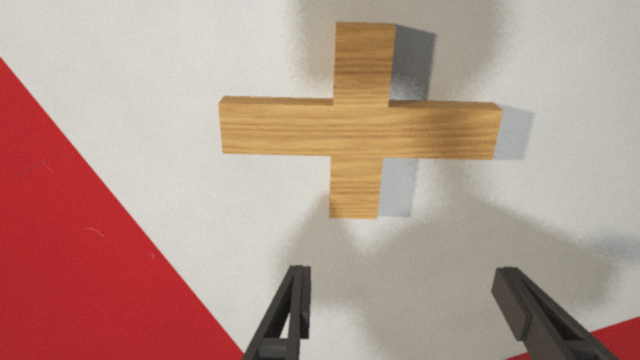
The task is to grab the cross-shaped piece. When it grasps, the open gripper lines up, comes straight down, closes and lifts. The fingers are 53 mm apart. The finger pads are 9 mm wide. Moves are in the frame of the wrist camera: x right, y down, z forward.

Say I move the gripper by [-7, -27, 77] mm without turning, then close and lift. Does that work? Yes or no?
Yes

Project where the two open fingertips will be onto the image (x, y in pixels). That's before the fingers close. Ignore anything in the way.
[300, 182] and [412, 183]

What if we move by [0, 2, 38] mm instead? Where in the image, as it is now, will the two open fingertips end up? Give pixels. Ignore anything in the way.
[313, 261] and [452, 262]

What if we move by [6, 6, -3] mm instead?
[330, 301] and [517, 302]

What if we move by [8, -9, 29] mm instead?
[335, 233] and [482, 234]

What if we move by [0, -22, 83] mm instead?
[314, 192] and [423, 193]

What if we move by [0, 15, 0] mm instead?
[311, 329] and [492, 331]

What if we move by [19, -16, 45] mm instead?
[359, 212] and [493, 213]
